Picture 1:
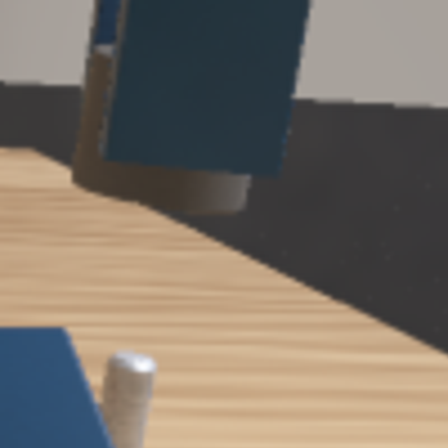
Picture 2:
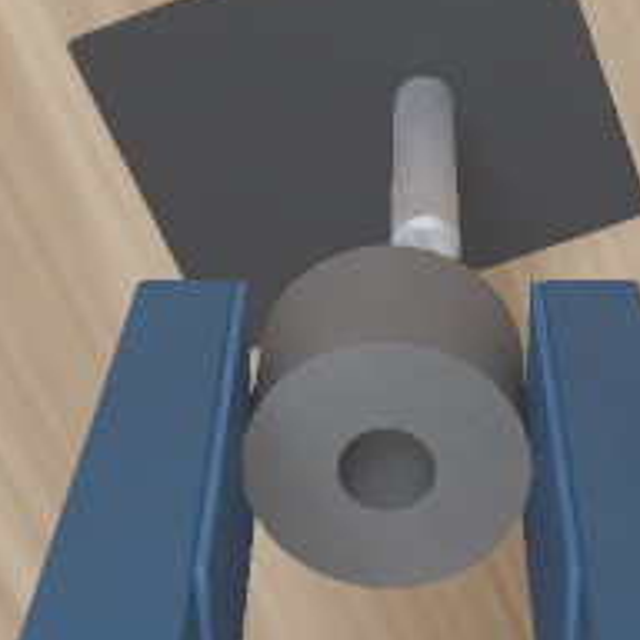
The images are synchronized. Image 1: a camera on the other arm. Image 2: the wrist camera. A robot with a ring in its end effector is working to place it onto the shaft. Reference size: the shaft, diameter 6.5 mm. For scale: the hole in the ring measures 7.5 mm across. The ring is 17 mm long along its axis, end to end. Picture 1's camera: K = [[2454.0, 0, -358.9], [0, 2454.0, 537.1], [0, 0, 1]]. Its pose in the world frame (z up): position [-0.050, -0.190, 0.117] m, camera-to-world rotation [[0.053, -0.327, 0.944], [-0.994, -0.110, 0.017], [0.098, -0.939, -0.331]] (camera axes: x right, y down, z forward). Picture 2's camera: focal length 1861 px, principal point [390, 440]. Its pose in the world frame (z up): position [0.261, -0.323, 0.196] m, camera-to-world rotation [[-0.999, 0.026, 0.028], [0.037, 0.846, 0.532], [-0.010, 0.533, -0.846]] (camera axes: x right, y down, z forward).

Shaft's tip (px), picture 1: [132, 356]
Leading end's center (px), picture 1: [156, 194]
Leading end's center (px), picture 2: [391, 363]
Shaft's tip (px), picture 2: [425, 251]
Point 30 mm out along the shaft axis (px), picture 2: [427, 419]
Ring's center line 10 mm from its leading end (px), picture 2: [388, 423]
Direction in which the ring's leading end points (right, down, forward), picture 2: [0.02, -0.51, 0.86]
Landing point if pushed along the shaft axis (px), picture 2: [393, 251]
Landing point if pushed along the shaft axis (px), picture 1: [129, 350]
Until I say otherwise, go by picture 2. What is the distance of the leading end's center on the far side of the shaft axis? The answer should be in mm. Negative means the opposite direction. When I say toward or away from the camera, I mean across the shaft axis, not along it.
0.1
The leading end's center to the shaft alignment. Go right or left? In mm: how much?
3.0 mm right
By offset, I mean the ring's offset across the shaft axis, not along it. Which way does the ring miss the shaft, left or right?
left
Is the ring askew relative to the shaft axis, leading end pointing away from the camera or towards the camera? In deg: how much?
1° away
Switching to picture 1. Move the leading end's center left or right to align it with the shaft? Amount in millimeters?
0.5 mm right
